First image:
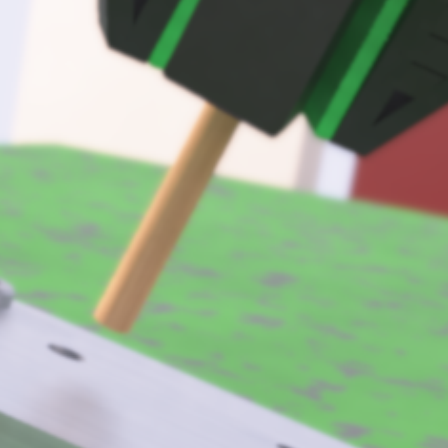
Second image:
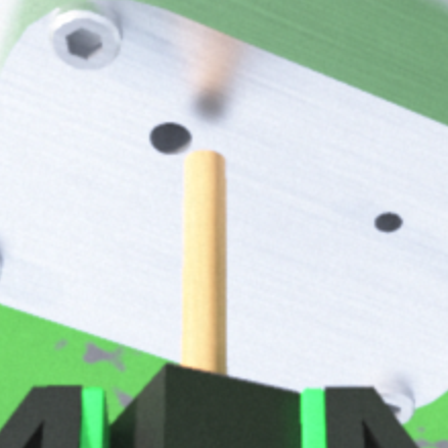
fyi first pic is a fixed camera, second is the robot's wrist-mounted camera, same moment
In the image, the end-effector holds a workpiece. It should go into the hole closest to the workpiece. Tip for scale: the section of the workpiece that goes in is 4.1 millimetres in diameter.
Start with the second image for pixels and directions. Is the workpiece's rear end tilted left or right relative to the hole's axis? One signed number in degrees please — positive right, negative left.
3

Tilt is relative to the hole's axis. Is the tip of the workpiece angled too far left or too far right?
Too far left

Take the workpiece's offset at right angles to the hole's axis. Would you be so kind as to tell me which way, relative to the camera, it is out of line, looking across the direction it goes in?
Toward the camera

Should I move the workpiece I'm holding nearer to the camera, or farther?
I should move it farther.

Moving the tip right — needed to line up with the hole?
No

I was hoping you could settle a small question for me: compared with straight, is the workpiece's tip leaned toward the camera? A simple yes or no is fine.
Yes

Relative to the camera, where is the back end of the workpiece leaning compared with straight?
Away from the camera
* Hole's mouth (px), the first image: x=66, y=352
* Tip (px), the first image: x=112, y=322
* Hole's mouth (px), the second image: x=170, y=138
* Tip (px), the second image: x=205, y=162
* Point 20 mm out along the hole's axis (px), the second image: x=156, y=285
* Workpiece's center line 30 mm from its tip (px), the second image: x=204, y=443
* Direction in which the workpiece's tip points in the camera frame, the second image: [-0.01, -0.86, 0.52]
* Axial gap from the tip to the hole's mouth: 0.43 cm
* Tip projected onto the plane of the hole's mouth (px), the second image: x=207, y=133
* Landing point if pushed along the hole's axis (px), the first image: x=96, y=360

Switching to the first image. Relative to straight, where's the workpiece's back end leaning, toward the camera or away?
It's leaning toward the camera.

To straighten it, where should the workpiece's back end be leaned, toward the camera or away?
It should be leaned away from the camera.

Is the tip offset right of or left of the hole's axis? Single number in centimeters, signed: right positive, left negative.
0.32

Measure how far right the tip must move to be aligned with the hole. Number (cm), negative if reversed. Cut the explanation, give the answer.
-0.32
